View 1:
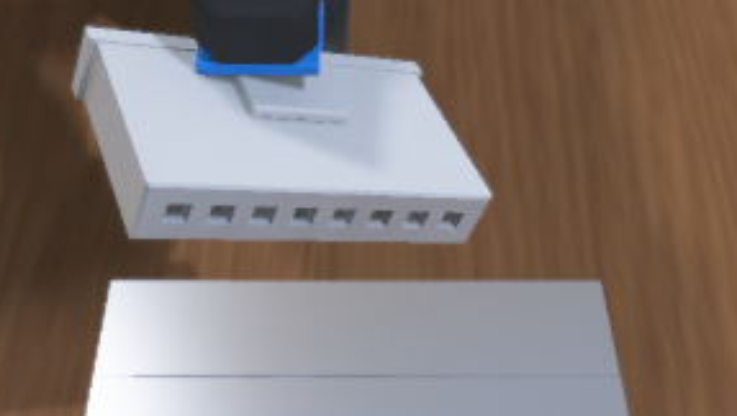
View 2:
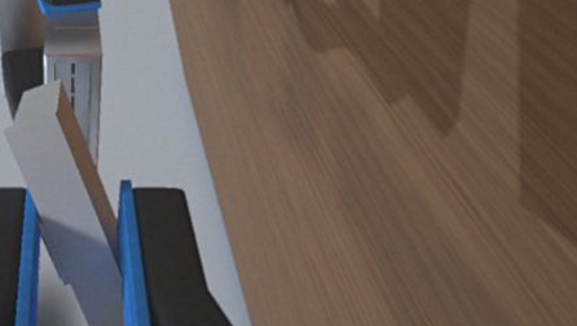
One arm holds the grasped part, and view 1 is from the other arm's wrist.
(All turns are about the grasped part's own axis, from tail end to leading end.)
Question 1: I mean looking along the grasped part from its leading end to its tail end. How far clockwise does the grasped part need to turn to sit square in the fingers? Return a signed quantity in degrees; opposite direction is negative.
-21
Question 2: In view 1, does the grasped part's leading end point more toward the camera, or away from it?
Toward
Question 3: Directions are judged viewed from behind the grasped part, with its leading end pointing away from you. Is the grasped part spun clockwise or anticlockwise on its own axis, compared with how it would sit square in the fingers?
Anticlockwise
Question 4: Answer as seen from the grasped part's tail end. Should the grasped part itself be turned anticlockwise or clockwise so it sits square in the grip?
Clockwise
